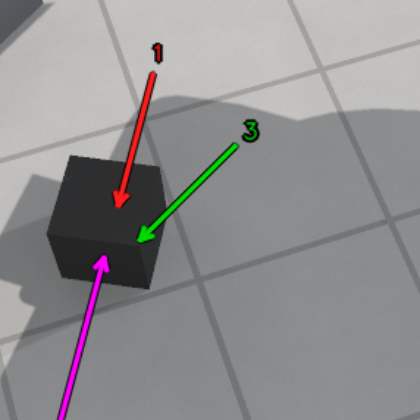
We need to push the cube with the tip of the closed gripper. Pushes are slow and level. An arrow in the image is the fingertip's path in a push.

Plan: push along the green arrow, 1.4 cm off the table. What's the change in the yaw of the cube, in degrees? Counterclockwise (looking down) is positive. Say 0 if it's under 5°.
-46
